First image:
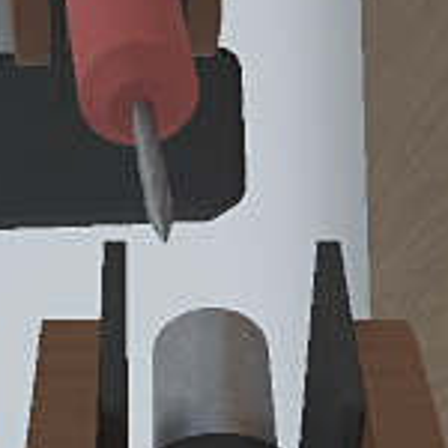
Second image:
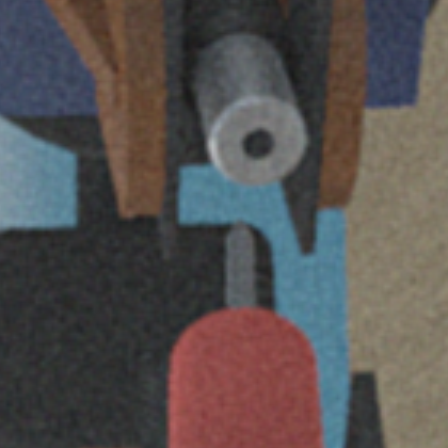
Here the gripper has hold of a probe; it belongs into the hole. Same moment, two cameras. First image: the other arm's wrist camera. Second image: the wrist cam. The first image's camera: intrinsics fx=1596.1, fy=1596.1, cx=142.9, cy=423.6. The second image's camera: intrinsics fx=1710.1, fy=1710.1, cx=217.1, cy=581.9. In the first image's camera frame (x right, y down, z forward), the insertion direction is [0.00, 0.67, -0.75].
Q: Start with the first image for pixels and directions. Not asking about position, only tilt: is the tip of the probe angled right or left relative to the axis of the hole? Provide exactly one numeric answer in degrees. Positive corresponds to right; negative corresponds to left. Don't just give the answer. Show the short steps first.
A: Tip at (165, 242)
30 mm back along its center line: (124, 13)
If it were straight, that would be at (161, 29)
The difference has a component of 36.3 px left
At about 12.29 px/mm, that's 36.3 / 12.29 = 3.0 mm
Its tail end leans asin(3.0 / 30) = 6° that way, so its tip points right
Answer: 6
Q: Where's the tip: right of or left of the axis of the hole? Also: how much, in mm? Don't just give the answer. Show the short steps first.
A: Tip at (165, 242), hole at (210, 349)
Gap along the axis ≈ 10.8 mm
Pushed straight in, it lands at (167, 342)
Its miss has a component of 42.9 px left
Scale that way ≈ 15.95 px/mm
Offset = 42.9 / 15.95 = 2.7 mm
Answer: left, 2.7 mm
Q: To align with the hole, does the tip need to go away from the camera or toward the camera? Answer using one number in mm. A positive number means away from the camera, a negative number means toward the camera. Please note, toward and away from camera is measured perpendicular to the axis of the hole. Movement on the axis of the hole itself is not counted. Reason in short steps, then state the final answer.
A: Tip at (165, 242), hole at (210, 349)
Gap along the axis ≈ 10.8 mm
Pushed straight in, it lands at (167, 342)
Its miss has a component of 8.9 px toward the camera
Scale that way ≈ 12.42 px/mm
Offset = 8.9 / 12.42 = 0.7 mm
Answer: 0.7
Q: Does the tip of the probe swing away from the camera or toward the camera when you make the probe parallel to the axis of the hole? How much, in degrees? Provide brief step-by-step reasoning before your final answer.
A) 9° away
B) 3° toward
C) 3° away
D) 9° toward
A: Tip at (165, 242)
30 mm back along its center line: (124, 13)
If it were straight, that would be at (161, 29)
The difference has a component of 18.2 px toward the camera
At about 11.24 px/mm, that's 18.2 / 11.24 = 1.6 mm
Its tail end leans asin(1.6 / 30) = 3° that way, so its tip points away from the camera
Answer: B
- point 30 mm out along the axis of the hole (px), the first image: (198, 103)
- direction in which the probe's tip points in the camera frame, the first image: [0.10, 0.70, -0.71]
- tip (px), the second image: (239, 220)
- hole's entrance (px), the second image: (258, 144)
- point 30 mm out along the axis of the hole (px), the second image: (320, 356)
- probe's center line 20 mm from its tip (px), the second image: (244, 387)
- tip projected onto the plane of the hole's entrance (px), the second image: (222, 152)
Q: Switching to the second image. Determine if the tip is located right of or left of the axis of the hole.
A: left
